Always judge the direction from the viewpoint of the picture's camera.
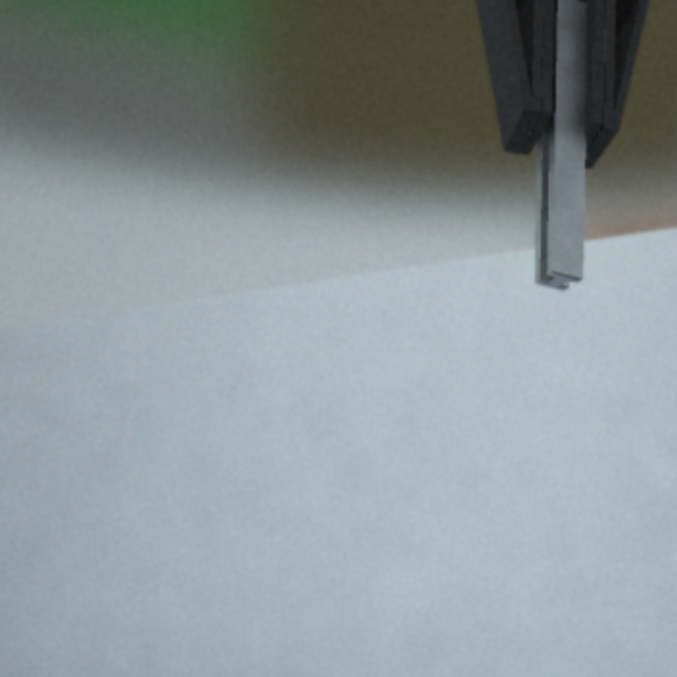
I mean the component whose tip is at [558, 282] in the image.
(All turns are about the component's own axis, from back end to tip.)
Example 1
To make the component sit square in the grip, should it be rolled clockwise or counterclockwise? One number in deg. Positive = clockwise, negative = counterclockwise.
-13
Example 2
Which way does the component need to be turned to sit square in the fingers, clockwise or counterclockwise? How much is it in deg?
13° counterclockwise
